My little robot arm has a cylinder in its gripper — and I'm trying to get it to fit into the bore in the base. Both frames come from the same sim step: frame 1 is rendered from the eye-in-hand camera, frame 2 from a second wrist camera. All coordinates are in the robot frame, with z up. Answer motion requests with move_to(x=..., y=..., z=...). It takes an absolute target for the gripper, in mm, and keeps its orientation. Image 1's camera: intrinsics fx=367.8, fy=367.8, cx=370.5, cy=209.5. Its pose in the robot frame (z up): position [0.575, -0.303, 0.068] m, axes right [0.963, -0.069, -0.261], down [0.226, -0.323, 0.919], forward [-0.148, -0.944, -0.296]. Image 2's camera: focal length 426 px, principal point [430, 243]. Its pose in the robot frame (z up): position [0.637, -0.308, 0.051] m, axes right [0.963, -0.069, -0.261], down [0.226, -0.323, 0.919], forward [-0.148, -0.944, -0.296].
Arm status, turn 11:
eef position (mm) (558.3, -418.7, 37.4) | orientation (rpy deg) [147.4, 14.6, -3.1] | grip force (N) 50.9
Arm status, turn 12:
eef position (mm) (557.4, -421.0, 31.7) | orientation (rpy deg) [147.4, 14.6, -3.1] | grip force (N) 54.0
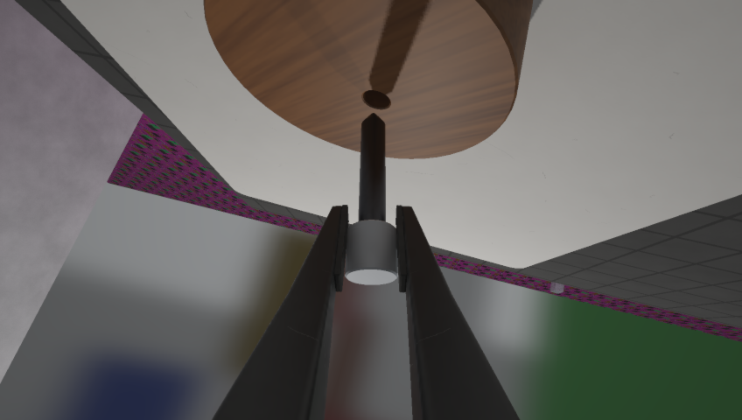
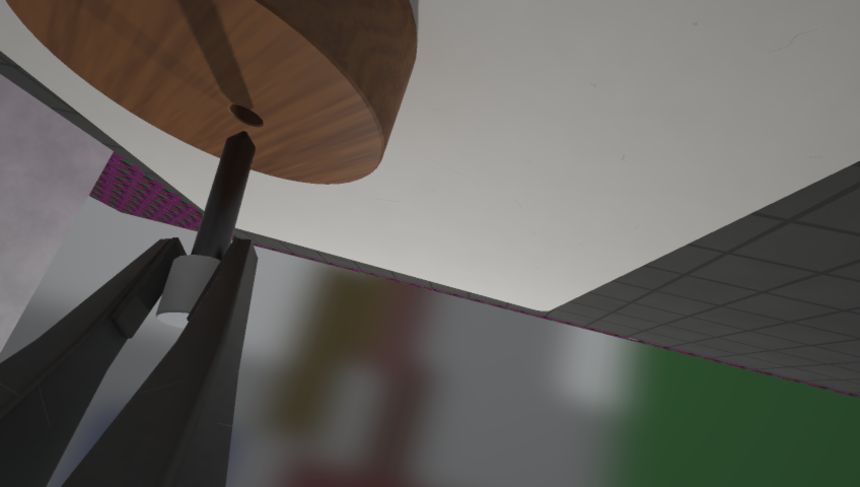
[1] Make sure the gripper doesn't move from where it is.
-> move_to(x=557.4, y=-421.0, z=31.7)
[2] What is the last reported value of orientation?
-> [147.4, 14.6, -3.1]
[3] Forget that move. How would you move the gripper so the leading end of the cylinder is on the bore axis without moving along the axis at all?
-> move_to(x=557.5, y=-418.0, z=31.7)
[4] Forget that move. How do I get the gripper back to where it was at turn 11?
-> move_to(x=558.3, y=-418.7, z=37.4)
